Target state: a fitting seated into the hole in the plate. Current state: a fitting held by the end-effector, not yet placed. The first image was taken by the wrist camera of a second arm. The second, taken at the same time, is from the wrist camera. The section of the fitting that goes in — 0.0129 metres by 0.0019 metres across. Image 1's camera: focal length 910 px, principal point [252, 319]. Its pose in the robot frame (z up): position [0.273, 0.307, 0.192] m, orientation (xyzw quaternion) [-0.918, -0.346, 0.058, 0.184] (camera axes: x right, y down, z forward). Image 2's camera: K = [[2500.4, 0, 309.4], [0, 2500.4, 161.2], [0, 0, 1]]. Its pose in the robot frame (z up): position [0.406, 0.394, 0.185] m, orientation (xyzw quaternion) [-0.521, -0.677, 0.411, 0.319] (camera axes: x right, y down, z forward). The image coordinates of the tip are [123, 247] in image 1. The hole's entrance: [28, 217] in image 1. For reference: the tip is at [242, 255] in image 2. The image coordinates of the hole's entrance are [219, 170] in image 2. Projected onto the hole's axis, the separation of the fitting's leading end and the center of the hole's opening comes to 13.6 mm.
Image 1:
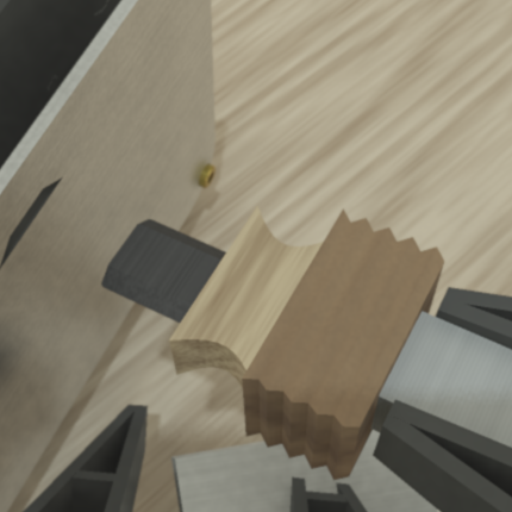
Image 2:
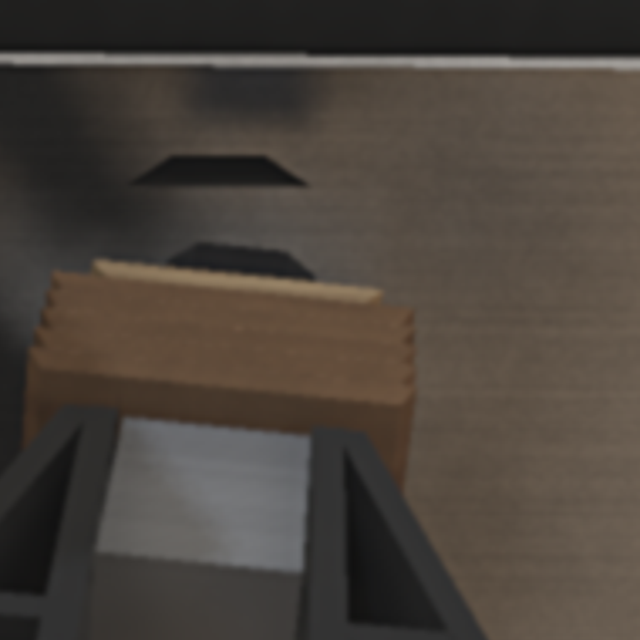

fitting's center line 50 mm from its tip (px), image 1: [458, 399]
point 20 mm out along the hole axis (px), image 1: [153, 277]
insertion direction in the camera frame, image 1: [-0.89, -0.43, 0.15]
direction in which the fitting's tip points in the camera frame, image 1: [-0.88, -0.40, 0.25]
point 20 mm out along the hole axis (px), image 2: [208, 279]
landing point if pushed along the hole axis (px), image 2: [247, 182]
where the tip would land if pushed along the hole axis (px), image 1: [40, 207]
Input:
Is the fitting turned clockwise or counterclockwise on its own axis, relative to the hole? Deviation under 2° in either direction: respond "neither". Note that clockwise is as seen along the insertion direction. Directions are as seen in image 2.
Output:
clockwise
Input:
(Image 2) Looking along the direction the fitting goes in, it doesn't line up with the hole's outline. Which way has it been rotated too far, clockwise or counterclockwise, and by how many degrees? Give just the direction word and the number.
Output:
clockwise 5.3
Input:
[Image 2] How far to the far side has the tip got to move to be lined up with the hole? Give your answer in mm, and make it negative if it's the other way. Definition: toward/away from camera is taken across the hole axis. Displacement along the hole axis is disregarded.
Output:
-1.0
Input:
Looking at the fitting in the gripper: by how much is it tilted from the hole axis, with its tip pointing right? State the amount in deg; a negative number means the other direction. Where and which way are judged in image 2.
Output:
1.4
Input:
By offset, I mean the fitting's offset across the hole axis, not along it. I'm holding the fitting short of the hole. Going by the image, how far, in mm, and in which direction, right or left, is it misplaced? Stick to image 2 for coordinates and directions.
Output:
2.7 mm, right
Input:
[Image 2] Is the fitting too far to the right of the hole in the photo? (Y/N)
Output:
Y
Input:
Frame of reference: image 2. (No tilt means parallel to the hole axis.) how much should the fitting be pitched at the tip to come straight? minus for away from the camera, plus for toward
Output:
+5.3°
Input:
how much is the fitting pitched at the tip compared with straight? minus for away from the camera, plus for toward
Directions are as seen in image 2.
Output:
-5.3°
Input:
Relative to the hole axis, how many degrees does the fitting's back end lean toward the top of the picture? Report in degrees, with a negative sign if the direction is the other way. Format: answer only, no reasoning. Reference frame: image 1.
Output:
1.0
